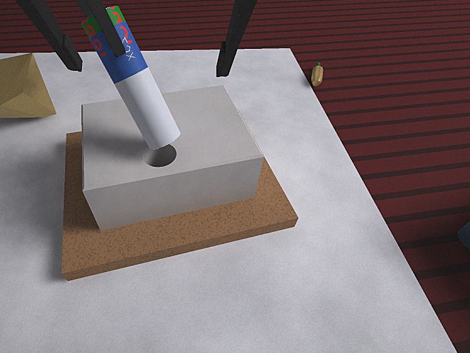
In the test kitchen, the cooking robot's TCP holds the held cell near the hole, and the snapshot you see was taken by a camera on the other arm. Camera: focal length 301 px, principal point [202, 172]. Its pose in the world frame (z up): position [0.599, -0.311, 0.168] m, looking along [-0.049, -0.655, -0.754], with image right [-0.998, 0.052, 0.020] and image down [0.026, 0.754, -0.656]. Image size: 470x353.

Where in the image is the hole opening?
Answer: [159, 154]
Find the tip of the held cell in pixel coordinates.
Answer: [165, 141]
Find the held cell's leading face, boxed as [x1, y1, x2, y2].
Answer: [149, 132, 180, 150]
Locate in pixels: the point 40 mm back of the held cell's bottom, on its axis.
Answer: [127, 68]
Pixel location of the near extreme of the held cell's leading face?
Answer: [163, 147]
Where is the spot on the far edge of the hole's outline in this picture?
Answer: [158, 142]
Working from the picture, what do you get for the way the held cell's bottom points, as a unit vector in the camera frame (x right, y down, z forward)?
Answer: [0.40, 0.82, 0.40]
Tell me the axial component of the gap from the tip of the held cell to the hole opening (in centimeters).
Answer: 0.80 cm
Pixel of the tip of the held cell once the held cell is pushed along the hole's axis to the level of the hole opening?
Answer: [166, 151]
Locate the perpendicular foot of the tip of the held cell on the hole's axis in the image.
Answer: [158, 143]
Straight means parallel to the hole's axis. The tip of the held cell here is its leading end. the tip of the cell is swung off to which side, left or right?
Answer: right
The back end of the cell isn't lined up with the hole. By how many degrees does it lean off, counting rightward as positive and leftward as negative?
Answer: -21°
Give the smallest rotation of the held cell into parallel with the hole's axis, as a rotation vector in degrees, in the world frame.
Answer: [-23, -24, 0]
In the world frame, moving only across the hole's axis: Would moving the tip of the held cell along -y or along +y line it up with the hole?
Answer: +y
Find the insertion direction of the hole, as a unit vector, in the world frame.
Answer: [0.00, 0.00, -1.00]
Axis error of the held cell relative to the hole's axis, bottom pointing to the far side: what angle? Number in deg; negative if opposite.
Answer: -27
